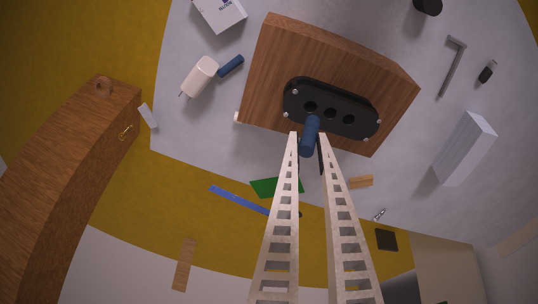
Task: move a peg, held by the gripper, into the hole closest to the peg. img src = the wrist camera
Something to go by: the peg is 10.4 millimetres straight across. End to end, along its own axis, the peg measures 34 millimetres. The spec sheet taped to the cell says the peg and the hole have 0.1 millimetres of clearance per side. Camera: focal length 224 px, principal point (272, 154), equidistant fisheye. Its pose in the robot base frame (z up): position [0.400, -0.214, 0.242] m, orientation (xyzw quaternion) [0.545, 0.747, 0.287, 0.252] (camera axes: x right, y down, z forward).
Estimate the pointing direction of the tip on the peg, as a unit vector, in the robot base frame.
[-0.05, 0.21, -0.98]
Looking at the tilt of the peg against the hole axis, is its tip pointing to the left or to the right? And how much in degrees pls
right, 12°
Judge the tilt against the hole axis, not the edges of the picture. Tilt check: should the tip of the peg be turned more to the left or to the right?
left
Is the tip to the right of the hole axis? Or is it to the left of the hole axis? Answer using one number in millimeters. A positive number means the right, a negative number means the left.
0.6
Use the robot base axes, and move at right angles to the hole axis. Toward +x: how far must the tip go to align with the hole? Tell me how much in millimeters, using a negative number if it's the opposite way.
2.3
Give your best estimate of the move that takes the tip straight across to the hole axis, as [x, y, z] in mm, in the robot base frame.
[2.3, 0.6, 0.0]
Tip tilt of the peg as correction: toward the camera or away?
As correction, the tip should be tilted 3° toward the camera.
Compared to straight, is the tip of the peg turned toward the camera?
No
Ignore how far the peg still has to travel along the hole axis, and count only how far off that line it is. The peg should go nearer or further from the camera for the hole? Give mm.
Further, 2.3 mm.
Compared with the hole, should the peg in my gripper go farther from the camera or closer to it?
It should go farther from the camera.
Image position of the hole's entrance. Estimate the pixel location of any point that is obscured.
(310, 107)
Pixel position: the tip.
(313, 120)
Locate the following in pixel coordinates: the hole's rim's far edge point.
(311, 112)
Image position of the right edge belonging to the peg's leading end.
(320, 120)
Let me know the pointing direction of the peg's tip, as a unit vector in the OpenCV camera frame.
[0.28, -0.67, 0.69]
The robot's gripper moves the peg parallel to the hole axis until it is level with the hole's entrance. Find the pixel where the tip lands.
(310, 104)
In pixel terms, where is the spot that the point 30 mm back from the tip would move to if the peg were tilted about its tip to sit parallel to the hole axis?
(316, 149)
